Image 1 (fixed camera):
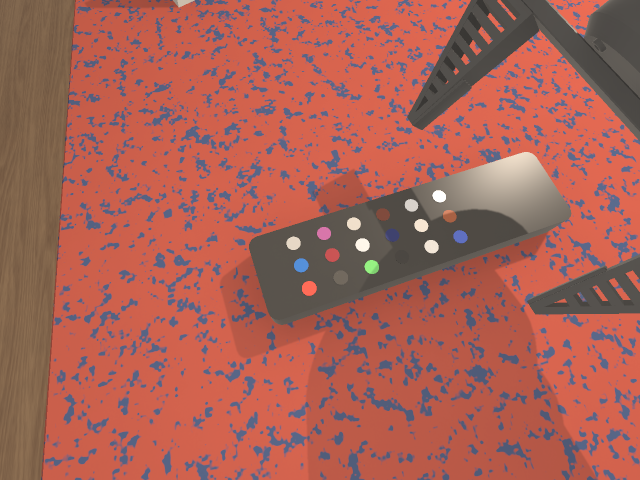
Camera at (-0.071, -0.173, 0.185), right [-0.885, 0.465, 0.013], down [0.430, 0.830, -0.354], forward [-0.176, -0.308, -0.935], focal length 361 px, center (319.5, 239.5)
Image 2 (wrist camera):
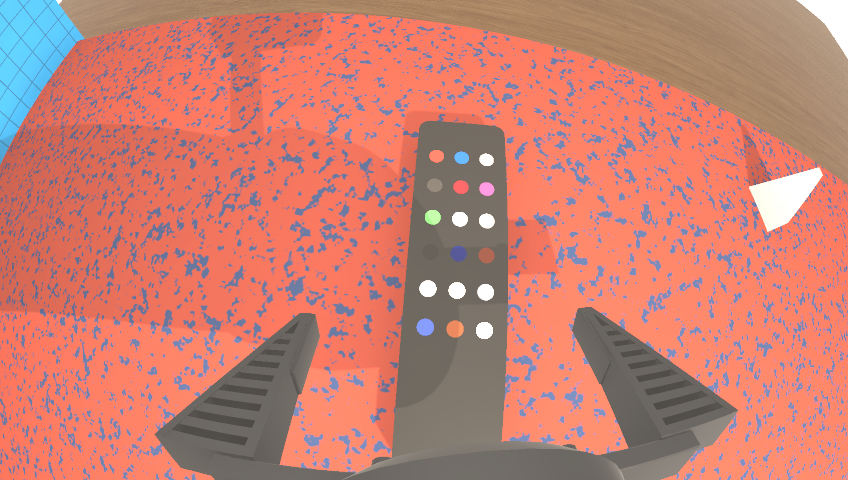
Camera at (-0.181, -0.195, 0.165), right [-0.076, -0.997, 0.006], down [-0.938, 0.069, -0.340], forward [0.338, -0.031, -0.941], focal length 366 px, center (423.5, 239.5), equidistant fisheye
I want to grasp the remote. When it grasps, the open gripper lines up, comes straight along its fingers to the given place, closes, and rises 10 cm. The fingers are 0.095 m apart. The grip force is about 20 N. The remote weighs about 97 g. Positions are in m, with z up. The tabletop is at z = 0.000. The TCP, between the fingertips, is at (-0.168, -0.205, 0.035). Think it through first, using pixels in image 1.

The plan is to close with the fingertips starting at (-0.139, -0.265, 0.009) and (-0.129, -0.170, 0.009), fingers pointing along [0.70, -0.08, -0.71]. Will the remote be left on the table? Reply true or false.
Open fingertips: (347, 164) and (423, 322)
Their height above the table: 0.009 m
Way in: clear.
The fingers overlap it by 0.018 m from their tips.
Width at the pads: 0.043 m
Once gripped, the pads press on it head-on.
Weight: about 97 g
Center of mass: (409, 234)
The pads can hold that.
Answer: false
